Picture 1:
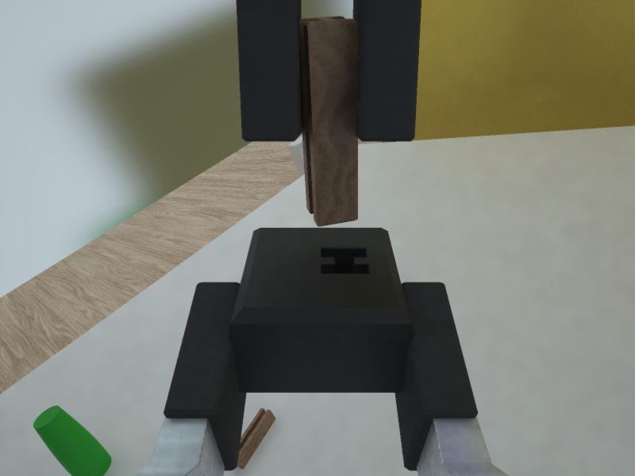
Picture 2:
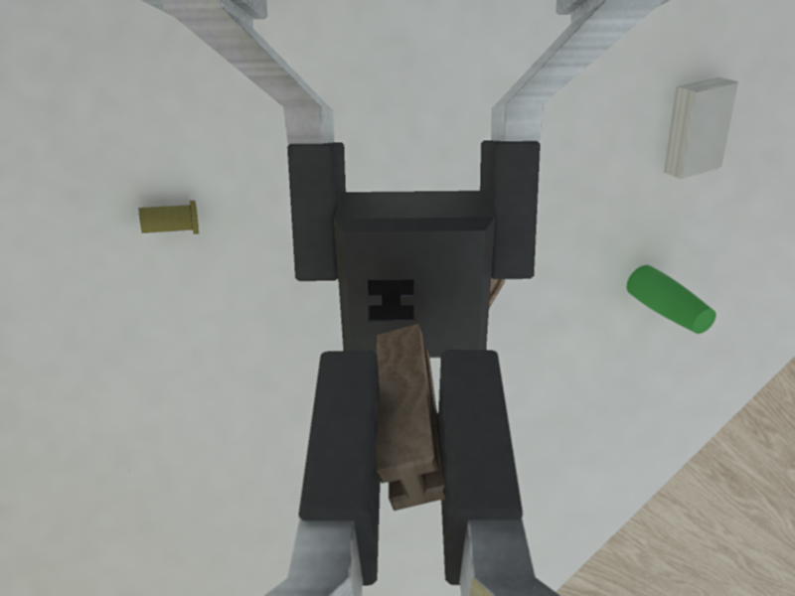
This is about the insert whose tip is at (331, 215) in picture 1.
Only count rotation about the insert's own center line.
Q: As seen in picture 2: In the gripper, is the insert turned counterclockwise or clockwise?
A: counterclockwise

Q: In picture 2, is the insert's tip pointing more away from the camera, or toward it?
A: away

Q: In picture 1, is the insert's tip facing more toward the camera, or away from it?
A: away

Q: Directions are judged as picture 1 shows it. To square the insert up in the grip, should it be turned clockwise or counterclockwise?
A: clockwise

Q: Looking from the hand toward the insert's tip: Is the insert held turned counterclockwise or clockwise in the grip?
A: counterclockwise

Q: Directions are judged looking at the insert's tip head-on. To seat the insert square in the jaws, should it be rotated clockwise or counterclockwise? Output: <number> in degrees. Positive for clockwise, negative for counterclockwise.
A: -15.9
